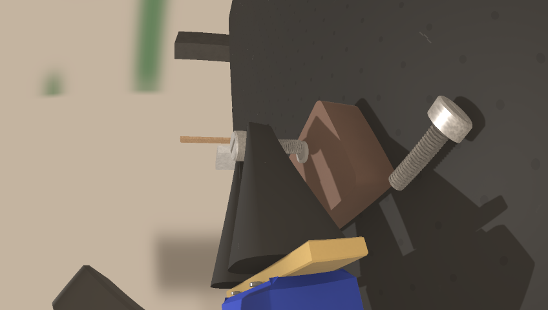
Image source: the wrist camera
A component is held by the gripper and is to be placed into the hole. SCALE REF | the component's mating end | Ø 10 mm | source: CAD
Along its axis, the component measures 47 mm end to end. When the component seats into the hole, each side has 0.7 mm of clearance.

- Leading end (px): [299, 146]
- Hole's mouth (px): [300, 152]
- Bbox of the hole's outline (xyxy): [297, 143, 304, 160]
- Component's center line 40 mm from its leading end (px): [243, 146]
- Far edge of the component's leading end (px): [296, 146]
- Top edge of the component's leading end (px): [299, 139]
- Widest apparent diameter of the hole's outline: 16 px
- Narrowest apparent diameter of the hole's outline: 7 px
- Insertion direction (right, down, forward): [0.95, 0.02, 0.30]
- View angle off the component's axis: 60°
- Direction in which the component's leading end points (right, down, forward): [0.92, 0.00, 0.38]
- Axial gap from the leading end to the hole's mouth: 0.5 mm
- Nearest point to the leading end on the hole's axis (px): [299, 152]
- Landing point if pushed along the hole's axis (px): [300, 146]
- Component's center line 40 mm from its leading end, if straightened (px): [242, 145]
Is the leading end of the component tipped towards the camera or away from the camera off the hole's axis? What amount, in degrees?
Away, 5°
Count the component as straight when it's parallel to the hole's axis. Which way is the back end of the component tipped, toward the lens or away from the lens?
Toward the lens
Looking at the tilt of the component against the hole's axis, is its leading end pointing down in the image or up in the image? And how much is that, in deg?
Up, 1°
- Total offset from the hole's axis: 3.7 mm
